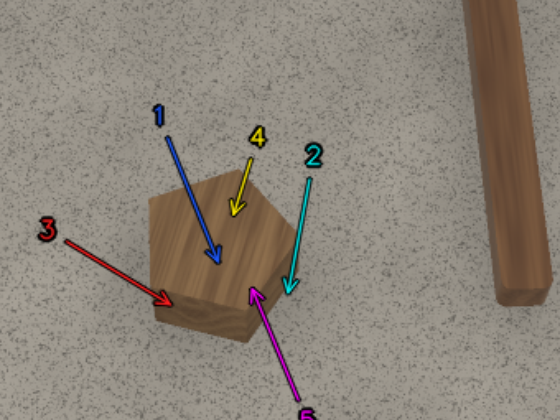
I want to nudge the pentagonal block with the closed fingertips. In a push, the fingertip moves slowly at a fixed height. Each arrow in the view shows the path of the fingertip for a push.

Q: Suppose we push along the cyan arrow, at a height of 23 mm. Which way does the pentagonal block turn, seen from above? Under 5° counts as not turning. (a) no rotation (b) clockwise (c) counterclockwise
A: b
